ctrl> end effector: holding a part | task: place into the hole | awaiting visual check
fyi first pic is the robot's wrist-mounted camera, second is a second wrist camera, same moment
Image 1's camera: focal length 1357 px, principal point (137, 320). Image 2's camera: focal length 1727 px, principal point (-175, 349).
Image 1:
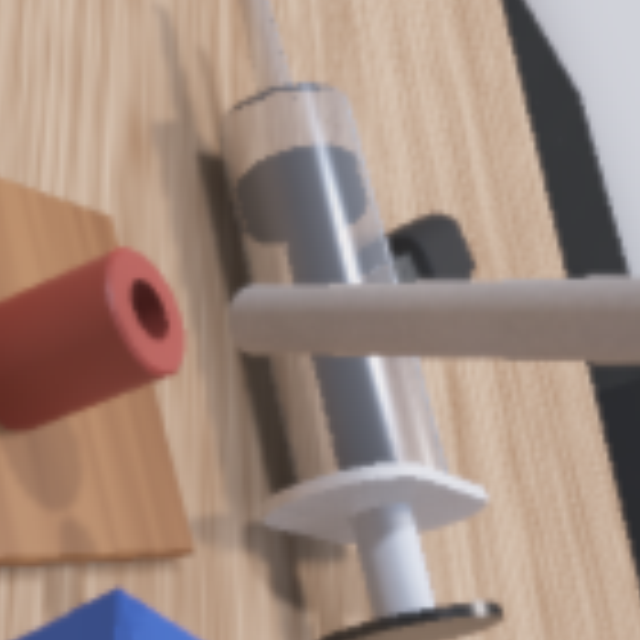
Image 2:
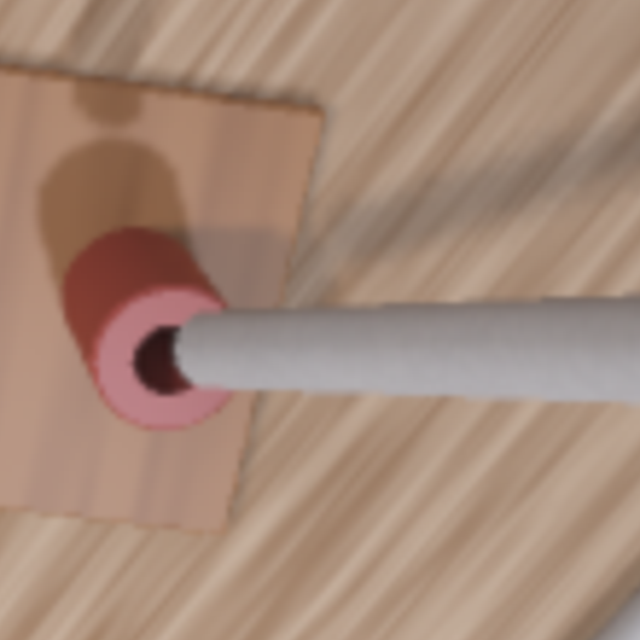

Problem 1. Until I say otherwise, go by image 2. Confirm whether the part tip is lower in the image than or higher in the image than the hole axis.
higher
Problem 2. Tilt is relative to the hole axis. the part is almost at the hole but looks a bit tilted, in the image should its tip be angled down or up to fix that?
its tip should be angled up.
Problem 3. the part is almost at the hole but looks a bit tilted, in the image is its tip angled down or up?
its tip is angled down.
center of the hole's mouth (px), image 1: (149, 309)
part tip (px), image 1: (249, 320)
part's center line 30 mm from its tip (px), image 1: (586, 320)
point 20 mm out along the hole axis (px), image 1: (363, 220)
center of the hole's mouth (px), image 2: (170, 360)
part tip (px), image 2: (206, 349)
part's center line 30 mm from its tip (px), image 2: (533, 349)
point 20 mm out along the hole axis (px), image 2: (235, 470)
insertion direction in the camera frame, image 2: [-0.02, -0.34, 0.94]
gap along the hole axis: 8.5 mm
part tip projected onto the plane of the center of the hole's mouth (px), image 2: (180, 309)
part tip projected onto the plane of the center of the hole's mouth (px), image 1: (161, 355)
